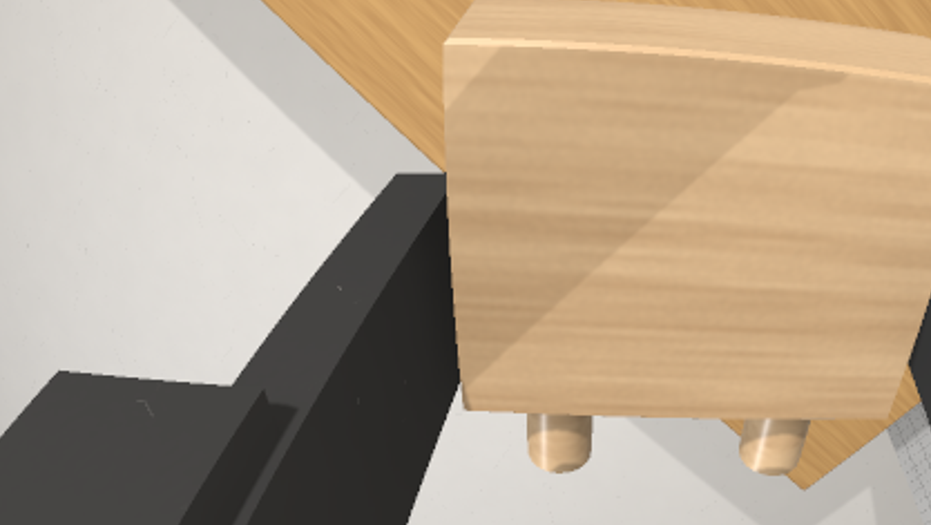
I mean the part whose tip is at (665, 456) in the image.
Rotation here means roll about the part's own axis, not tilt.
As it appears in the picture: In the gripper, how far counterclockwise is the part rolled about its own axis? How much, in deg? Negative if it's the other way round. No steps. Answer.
6
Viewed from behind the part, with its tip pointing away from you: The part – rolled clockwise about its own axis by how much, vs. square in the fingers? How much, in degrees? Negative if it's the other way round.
-6
